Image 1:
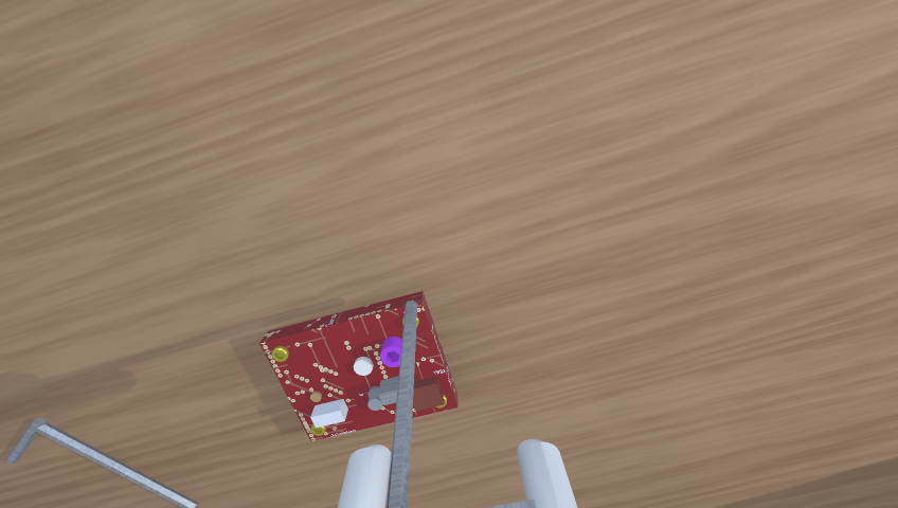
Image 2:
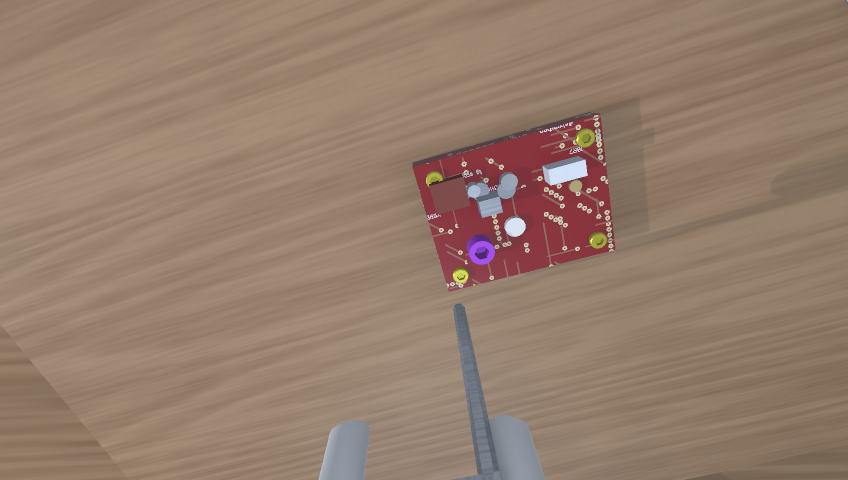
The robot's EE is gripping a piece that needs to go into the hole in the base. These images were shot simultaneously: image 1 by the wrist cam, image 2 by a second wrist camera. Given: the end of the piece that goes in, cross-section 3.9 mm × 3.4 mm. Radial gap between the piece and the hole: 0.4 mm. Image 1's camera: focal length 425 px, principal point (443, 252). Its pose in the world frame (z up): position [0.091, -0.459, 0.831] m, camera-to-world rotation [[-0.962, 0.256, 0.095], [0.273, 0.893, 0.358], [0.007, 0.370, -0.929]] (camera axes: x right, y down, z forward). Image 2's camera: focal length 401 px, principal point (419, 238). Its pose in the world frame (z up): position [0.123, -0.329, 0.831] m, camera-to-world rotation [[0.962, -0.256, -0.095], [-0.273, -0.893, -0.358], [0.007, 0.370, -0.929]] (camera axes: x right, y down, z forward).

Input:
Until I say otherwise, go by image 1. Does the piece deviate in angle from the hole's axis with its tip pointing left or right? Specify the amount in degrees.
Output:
2.1 deg left
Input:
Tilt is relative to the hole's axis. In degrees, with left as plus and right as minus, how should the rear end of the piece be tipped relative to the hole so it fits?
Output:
+2.1°
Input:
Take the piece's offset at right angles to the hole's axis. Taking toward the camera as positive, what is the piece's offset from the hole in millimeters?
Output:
20.5 mm
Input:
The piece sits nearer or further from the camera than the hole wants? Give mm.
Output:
Nearer, 20.5 mm.
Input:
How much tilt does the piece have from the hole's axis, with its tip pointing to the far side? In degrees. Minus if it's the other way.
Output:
-5.1
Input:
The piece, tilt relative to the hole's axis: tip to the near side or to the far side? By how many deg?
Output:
5.1 deg to the near side
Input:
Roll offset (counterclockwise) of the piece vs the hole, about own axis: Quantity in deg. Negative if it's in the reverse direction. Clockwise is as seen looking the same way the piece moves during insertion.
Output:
-1.9
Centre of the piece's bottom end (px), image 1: (411, 304)
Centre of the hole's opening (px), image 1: (392, 357)
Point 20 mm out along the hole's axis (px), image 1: (385, 399)
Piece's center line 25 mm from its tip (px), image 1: (407, 360)
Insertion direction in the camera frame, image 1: [-0.01, -0.37, 0.93]
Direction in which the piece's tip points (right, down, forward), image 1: [-0.03, -0.46, 0.89]
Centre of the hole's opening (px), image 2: (482, 252)
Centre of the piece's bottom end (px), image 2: (458, 308)
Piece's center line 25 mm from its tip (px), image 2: (466, 349)
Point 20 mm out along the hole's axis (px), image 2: (493, 282)
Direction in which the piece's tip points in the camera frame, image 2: [0.01, -0.28, 0.96]
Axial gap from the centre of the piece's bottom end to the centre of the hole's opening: 0.8 mm
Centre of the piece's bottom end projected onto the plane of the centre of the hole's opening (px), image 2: (458, 306)
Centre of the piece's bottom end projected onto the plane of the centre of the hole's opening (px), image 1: (411, 303)
